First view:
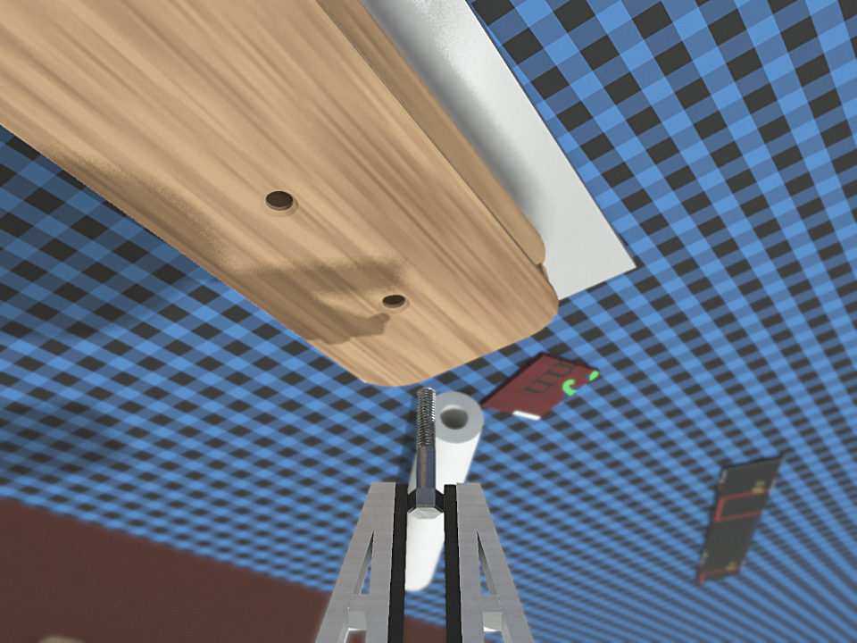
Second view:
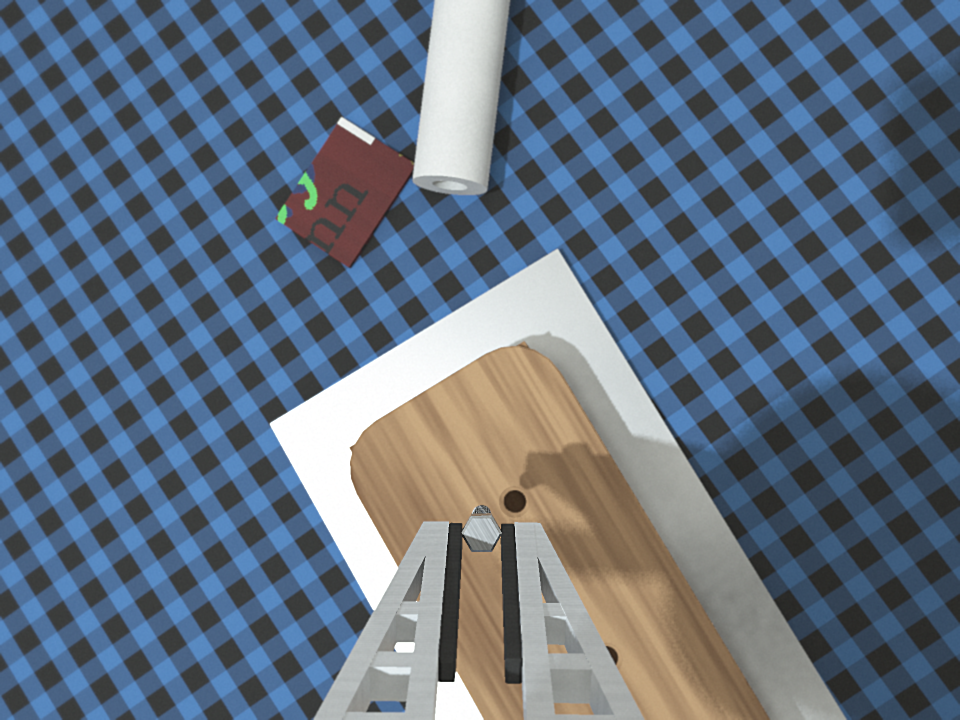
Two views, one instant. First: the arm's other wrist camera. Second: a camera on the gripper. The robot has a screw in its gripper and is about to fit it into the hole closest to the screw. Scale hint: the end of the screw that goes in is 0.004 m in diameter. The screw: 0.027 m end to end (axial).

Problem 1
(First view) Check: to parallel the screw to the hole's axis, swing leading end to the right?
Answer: No

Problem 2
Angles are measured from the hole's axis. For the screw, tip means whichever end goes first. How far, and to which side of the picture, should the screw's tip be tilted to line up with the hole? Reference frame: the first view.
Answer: 7° to the left

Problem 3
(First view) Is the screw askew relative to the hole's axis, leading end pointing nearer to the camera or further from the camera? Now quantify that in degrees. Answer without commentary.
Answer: Further, 1 degree

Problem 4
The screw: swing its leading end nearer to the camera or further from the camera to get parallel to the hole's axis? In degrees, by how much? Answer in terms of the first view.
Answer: Nearer, 1 degree
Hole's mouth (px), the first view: x=394, y=304
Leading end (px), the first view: x=426, y=391
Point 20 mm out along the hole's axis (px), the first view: x=402, y=379
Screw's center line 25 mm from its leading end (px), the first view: x=425, y=503
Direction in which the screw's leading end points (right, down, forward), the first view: [0.00, -0.80, 0.60]
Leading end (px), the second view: x=481, y=514
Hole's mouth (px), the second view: x=514, y=501
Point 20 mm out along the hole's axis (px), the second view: x=506, y=511
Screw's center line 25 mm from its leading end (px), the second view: x=481, y=532
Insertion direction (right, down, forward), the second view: [0.12, 0.06, 0.99]
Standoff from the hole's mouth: 23.9 mm
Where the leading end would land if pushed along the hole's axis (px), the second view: x=493, y=502
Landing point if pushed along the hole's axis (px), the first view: x=414, y=301
